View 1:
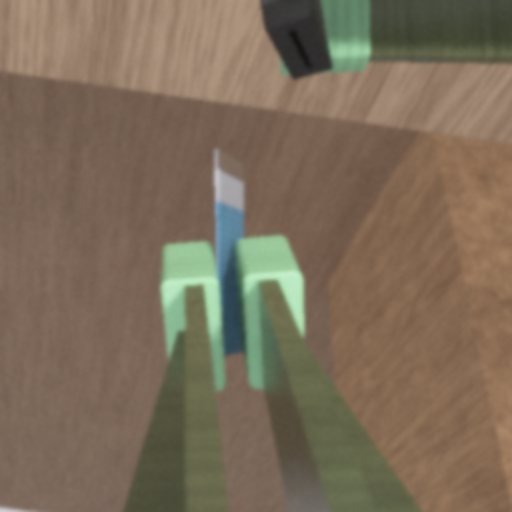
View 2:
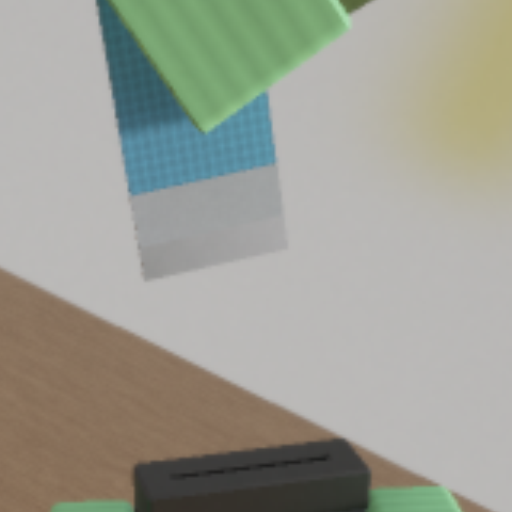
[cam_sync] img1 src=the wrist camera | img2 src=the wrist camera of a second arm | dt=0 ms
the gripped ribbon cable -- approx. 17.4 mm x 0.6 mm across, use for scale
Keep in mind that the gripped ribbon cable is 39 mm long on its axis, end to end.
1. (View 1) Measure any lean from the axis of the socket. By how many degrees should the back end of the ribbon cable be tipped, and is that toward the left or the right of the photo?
7°, toward the right.

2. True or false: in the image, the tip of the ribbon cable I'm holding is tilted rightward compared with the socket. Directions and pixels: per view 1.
True

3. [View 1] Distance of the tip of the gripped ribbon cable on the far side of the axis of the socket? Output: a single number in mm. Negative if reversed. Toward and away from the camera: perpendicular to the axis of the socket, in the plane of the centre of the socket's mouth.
+2.5

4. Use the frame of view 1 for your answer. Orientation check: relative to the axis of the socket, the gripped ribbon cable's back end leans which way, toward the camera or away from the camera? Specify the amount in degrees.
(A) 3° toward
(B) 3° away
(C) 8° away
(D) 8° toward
C

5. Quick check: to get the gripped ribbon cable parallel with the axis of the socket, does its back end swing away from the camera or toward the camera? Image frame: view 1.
toward

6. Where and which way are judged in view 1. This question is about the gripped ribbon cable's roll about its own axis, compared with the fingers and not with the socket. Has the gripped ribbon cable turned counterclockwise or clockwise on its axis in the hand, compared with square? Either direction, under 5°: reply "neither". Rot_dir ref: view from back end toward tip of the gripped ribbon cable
counterclockwise

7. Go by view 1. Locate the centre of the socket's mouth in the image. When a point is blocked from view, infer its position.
(301, 51)

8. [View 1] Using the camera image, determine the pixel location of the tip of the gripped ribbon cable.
(229, 156)

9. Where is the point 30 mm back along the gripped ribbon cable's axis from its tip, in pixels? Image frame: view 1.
(231, 308)

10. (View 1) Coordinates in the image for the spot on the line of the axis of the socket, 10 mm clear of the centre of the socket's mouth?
(309, 97)

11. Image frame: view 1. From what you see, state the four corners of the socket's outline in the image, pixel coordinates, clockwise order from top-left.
(288, 32), (294, 30), (312, 68), (307, 69)

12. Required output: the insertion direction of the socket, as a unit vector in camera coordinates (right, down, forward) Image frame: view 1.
[-0.08, -0.96, 0.25]

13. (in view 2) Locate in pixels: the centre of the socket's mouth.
(250, 465)

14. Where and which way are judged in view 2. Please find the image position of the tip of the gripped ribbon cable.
(216, 264)

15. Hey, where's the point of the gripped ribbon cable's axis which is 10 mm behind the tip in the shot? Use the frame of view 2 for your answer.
(203, 179)

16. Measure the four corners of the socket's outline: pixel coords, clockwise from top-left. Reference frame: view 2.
(171, 473), (325, 453), (329, 458), (173, 477)

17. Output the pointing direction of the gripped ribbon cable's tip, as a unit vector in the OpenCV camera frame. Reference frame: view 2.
[0.20, 0.92, 0.34]

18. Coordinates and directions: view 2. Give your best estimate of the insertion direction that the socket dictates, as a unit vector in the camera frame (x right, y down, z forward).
[0.07, 0.88, 0.48]

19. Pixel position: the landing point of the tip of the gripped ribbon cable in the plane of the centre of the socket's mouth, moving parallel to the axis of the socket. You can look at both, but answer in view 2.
(216, 404)

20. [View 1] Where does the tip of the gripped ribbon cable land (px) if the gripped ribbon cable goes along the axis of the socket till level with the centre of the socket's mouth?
(218, 74)

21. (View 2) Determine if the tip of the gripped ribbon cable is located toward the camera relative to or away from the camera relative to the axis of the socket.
away
